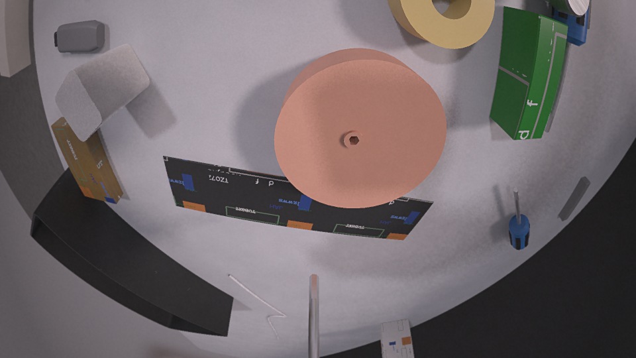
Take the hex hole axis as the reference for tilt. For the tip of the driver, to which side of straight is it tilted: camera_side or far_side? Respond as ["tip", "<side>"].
["tip", "far_side"]

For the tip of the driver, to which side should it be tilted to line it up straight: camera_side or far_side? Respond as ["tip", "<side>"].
["tip", "camera_side"]

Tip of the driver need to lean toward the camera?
Yes

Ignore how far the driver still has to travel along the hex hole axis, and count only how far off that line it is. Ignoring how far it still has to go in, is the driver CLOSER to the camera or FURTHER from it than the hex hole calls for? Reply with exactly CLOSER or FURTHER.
FURTHER

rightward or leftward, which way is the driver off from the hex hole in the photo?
leftward

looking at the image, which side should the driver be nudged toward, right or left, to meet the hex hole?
right
